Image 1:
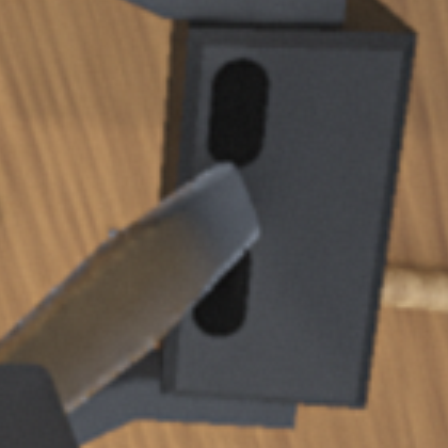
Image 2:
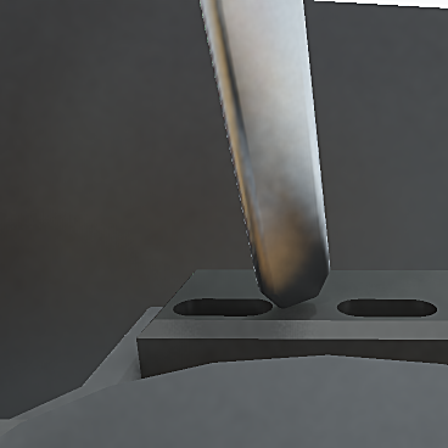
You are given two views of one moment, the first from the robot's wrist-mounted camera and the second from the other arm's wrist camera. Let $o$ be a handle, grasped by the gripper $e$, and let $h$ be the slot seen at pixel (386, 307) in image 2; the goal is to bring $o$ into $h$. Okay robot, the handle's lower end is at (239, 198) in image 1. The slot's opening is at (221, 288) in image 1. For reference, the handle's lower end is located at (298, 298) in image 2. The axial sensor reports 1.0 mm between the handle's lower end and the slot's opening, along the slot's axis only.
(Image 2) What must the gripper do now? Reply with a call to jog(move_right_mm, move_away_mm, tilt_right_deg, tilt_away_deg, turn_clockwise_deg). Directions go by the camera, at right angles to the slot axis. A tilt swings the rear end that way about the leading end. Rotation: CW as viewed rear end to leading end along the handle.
jog(14.2, -0.8, 5, 16, 27)
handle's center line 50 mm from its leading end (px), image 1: (148, 276)
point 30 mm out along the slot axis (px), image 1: (235, 370)
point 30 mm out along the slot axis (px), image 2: (395, 106)
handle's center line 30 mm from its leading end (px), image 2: (269, 107)
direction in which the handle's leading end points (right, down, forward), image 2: [0.10, 0.82, 0.56]
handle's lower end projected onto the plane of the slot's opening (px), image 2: (298, 304)
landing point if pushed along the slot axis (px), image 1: (239, 196)

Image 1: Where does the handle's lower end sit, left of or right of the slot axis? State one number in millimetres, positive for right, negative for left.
+4.9

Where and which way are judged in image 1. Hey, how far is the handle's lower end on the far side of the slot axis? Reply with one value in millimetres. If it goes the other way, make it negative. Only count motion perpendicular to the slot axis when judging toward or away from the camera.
-13.4

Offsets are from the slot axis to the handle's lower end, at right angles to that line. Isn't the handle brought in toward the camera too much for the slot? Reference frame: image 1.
Yes
